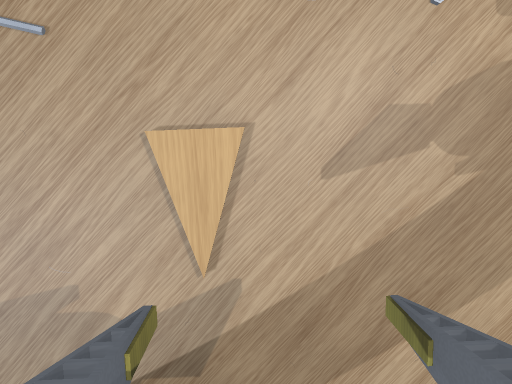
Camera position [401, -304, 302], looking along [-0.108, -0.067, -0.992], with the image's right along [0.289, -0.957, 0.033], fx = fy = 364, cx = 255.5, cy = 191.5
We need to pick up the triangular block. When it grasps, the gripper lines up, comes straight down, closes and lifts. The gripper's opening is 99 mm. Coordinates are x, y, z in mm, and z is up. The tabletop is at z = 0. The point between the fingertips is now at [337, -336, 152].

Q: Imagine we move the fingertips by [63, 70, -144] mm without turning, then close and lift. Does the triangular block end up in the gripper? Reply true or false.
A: true
